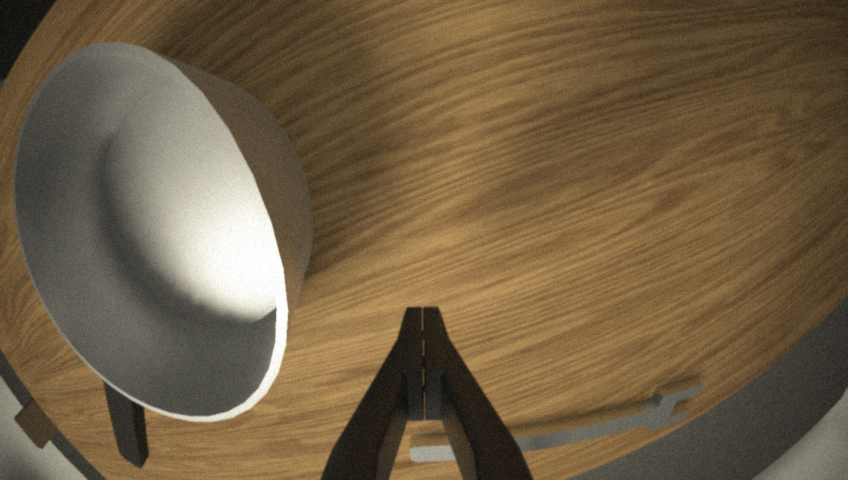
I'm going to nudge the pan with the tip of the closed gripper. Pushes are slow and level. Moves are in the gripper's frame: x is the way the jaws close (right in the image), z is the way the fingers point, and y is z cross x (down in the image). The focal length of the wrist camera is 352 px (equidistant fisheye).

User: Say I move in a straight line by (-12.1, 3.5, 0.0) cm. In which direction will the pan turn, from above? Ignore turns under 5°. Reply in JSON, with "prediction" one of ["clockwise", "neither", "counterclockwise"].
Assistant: {"prediction": "clockwise"}

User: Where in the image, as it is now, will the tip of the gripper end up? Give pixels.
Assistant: (179, 376)

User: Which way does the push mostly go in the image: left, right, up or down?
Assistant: left

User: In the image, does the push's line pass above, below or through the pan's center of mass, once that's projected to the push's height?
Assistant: Below it
